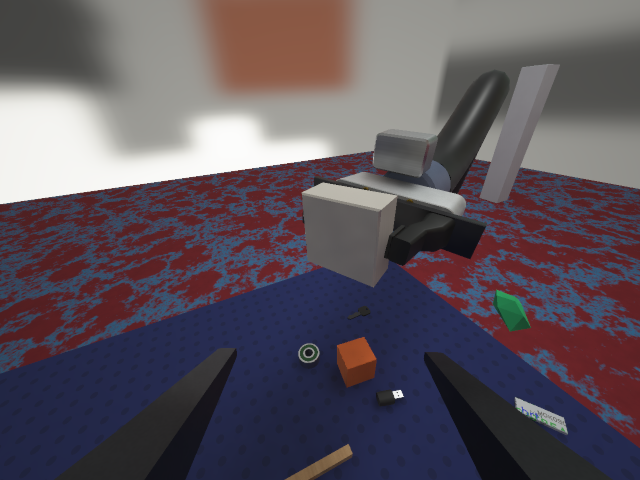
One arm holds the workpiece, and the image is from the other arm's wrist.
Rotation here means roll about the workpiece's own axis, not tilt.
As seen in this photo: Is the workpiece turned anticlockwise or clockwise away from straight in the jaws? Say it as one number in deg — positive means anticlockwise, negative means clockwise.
+4.7

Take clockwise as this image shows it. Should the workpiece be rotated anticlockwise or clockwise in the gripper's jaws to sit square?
Clockwise
